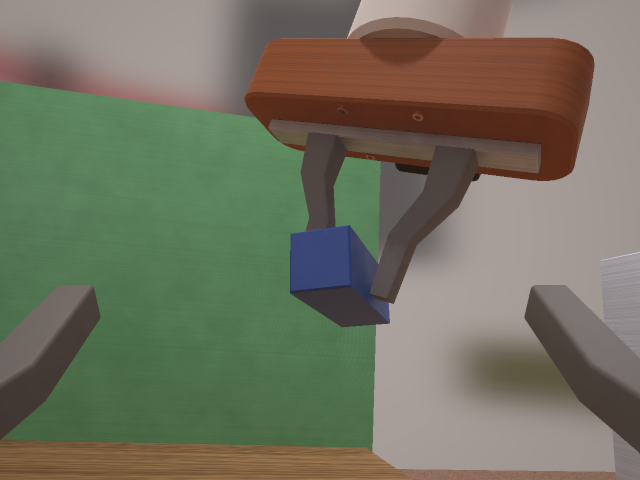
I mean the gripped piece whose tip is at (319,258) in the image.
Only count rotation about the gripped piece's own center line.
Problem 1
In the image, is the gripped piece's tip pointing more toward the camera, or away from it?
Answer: toward
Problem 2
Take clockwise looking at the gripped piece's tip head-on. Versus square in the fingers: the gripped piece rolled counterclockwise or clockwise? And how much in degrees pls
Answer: 21° counterclockwise
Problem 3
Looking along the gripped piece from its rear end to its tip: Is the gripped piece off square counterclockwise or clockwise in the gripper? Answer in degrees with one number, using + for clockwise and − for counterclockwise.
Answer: 21
